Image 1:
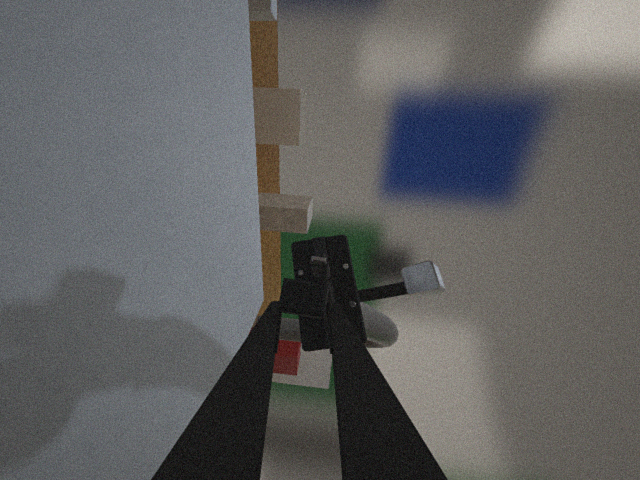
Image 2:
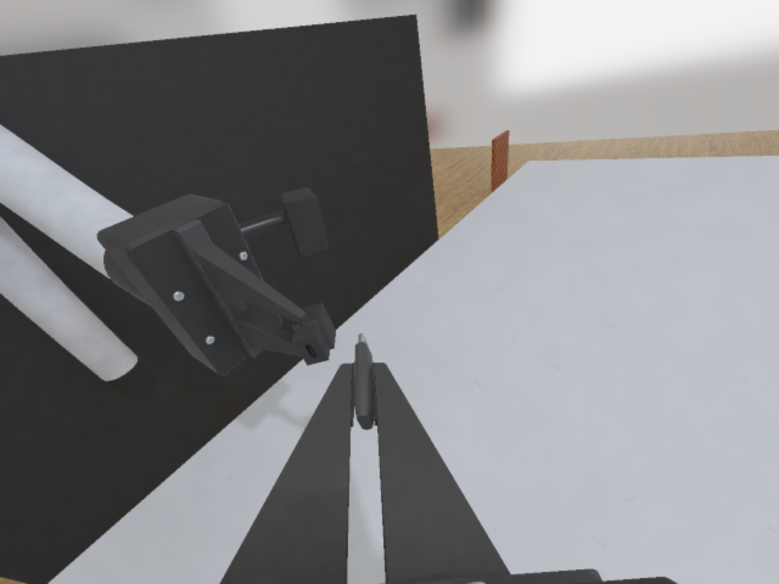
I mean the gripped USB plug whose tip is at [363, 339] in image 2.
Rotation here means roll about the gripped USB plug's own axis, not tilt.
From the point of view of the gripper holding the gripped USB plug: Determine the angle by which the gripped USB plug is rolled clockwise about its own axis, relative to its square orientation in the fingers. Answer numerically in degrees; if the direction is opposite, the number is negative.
-19
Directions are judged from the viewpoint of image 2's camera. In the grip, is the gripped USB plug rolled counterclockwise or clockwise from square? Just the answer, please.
counterclockwise
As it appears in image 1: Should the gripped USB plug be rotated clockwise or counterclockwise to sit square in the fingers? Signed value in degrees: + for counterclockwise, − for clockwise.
+19
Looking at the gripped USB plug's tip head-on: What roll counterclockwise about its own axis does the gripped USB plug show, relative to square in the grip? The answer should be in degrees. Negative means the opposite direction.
-19
